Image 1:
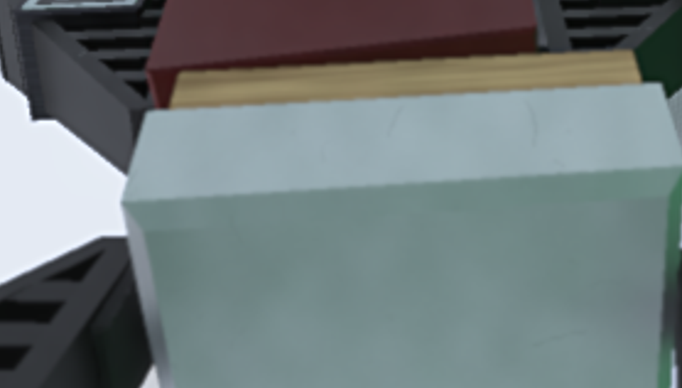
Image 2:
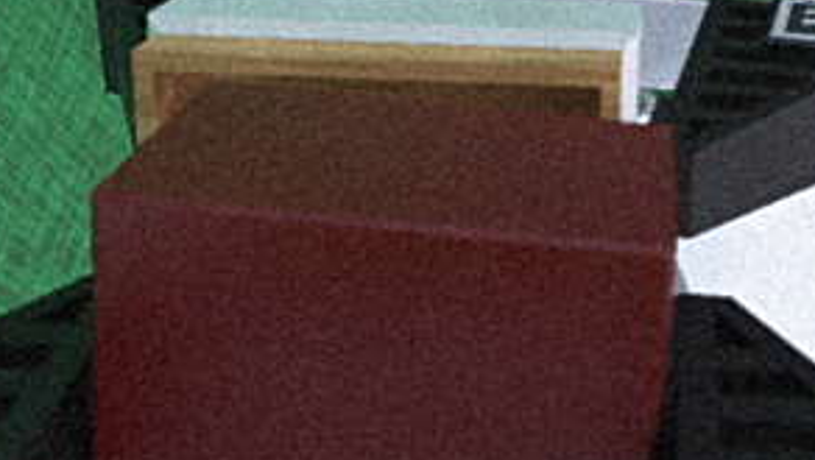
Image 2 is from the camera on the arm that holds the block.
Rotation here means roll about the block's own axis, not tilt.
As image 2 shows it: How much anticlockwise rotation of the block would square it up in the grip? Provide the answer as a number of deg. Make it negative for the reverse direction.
4

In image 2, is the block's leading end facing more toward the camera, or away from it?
away

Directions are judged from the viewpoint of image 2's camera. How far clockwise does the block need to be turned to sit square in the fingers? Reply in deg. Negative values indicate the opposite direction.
-4

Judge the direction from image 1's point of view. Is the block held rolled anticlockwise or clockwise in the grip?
anticlockwise
